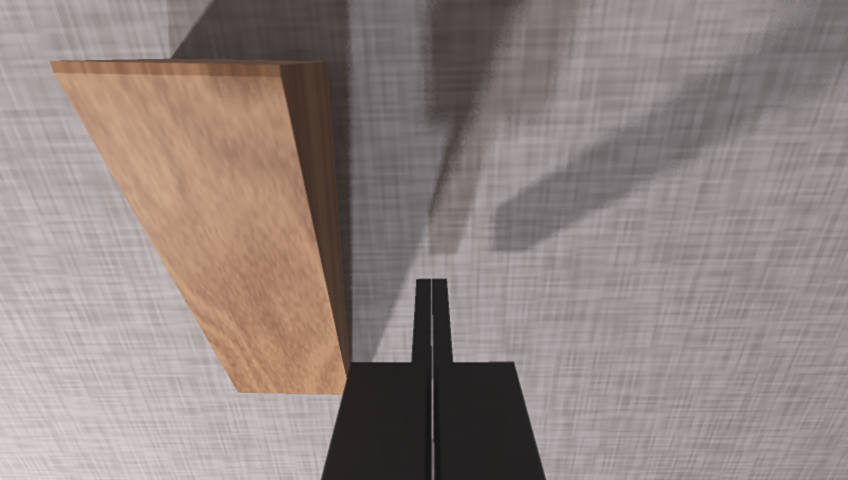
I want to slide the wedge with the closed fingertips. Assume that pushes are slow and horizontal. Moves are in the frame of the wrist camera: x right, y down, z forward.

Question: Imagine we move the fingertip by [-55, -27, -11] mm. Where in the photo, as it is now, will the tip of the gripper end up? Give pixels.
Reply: [226, 203]

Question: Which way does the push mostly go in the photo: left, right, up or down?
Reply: left

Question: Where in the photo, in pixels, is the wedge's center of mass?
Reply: [253, 220]

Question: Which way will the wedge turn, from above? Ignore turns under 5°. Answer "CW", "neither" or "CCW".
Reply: neither

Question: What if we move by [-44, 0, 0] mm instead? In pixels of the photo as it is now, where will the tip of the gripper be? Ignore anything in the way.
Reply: [283, 298]
